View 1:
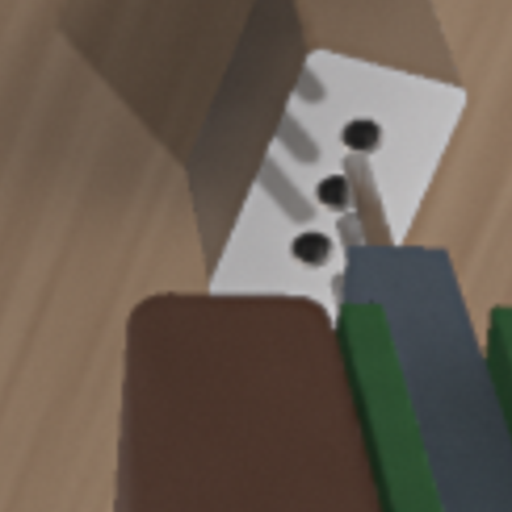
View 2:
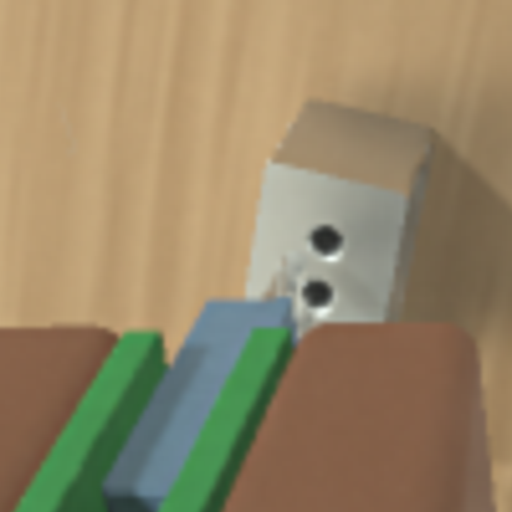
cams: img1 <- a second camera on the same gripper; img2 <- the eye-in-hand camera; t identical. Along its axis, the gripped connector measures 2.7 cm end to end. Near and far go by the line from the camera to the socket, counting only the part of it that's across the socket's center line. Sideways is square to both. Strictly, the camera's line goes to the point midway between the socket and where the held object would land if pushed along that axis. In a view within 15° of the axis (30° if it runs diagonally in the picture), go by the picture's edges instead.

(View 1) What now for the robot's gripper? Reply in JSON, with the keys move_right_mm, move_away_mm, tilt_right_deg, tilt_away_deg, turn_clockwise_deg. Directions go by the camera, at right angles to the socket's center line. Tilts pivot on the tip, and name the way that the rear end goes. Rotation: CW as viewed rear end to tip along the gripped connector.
{"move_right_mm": -0.2, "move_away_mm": 0.0, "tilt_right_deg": 0, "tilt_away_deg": 0, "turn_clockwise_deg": 16}
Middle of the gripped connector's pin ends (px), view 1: (349, 223)
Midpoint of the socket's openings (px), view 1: (336, 194)
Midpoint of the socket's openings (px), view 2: (316, 296)
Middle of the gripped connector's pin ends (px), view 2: (303, 318)
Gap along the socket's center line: 2.4 mm
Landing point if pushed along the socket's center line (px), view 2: (313, 298)
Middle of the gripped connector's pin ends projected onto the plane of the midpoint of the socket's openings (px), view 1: (340, 192)
